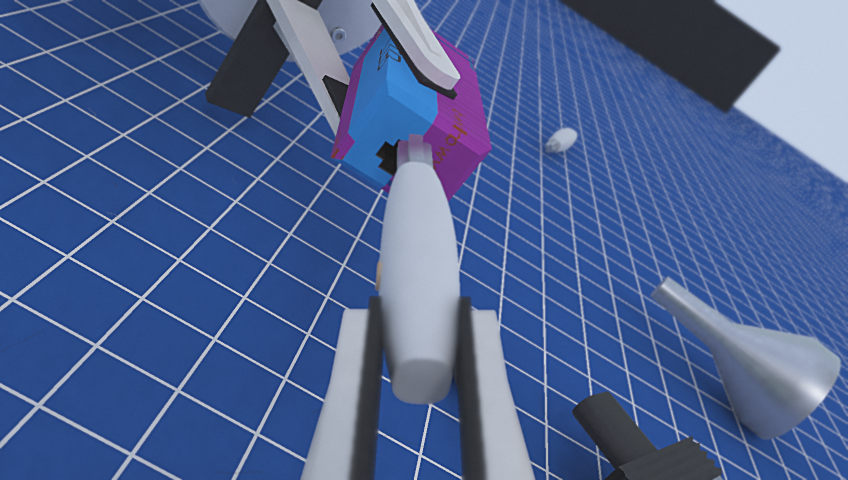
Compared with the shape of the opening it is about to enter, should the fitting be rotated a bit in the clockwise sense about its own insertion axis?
Yes
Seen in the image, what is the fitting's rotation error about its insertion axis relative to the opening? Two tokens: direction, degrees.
anticlockwise 28
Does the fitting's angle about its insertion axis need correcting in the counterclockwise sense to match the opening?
No.
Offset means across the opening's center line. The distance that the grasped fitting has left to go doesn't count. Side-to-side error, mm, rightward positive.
3 mm
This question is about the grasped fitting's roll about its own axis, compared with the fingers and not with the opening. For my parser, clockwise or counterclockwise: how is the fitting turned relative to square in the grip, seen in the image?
clockwise
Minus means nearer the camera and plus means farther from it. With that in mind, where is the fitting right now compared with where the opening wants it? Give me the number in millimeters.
-5 mm
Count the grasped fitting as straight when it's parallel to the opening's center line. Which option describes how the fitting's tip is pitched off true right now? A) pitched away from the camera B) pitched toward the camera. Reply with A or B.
B
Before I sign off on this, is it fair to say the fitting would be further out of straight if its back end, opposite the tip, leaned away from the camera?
Yes
